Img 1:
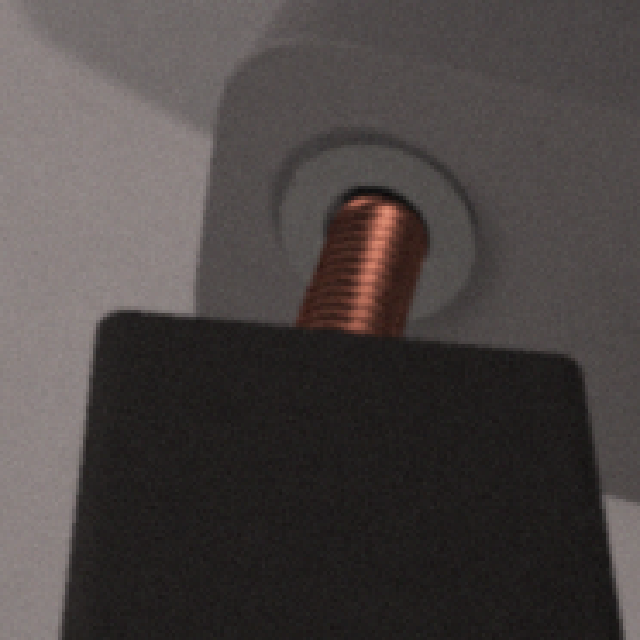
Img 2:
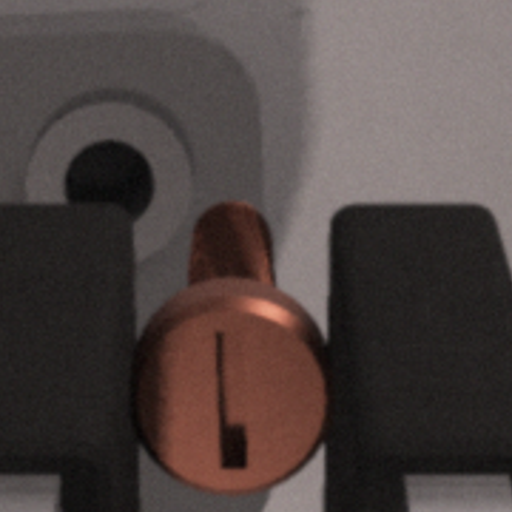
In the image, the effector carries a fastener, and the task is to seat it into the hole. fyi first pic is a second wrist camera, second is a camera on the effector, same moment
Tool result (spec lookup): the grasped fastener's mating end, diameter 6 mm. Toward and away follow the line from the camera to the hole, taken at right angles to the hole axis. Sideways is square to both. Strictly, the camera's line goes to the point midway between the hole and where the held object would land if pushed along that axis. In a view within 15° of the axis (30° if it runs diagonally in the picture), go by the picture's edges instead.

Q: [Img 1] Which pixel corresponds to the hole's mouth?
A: (376, 234)
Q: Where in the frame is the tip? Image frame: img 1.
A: (379, 236)
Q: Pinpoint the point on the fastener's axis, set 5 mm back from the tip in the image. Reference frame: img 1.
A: (362, 289)
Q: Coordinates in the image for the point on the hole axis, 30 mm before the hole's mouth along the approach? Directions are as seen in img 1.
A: (240, 506)
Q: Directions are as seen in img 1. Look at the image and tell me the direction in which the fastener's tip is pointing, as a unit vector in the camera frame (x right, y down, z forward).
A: [0.23, -0.46, 0.86]
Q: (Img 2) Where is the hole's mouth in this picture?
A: (109, 185)
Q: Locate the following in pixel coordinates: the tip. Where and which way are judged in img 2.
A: (231, 238)
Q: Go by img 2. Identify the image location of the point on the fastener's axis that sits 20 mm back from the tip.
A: (231, 319)
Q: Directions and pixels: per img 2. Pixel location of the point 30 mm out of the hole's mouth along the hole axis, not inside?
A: (132, 258)
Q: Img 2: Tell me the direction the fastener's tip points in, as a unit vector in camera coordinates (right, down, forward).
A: [0.00, -0.16, 0.99]
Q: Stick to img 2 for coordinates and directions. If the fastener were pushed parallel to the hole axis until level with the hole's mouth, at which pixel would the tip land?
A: (212, 208)
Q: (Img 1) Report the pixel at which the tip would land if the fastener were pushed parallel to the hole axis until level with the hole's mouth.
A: (429, 135)
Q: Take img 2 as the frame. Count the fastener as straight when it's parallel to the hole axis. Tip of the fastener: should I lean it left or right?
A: Left.
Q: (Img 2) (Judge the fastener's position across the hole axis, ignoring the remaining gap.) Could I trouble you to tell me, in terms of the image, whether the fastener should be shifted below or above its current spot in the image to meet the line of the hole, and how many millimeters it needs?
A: Above, 2 mm
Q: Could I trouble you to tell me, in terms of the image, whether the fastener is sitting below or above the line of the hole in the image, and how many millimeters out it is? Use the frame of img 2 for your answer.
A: Below, 2 mm
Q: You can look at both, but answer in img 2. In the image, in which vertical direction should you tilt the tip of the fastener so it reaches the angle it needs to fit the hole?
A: Down
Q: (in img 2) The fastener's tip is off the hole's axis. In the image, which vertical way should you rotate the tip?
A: Down
